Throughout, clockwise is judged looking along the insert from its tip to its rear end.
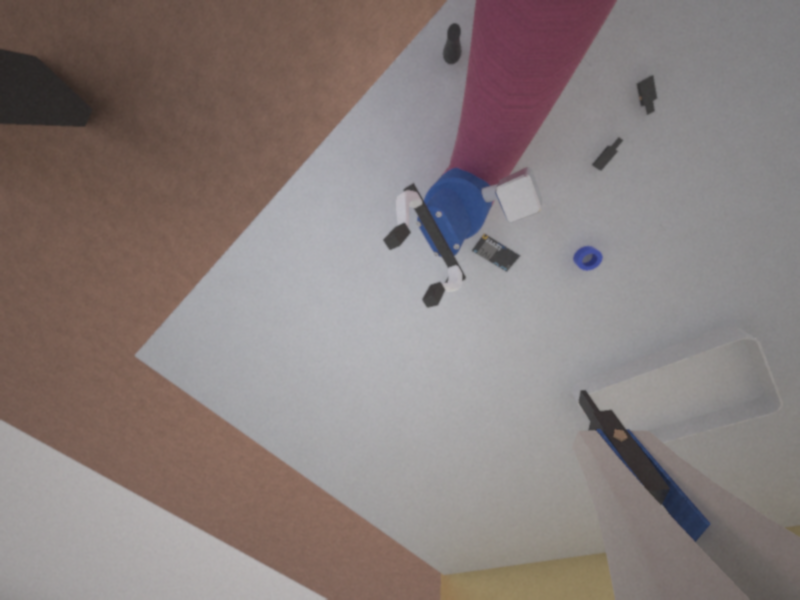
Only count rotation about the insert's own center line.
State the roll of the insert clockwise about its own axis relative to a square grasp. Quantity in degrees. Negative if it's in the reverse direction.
11.5
